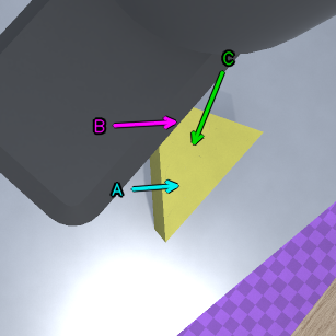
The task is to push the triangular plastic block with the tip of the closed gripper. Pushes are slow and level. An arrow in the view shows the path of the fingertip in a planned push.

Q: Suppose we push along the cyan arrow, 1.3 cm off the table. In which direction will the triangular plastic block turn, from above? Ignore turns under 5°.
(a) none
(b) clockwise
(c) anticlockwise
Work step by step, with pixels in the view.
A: The push goes from (133, 189) to (176, 185).
In the view, it goes mostly right.
The center of mass is at (186, 155).
The push's line passes below the center of mass.
Pushing right, below the center of mass, turns it counterclockwise.
Answer: c
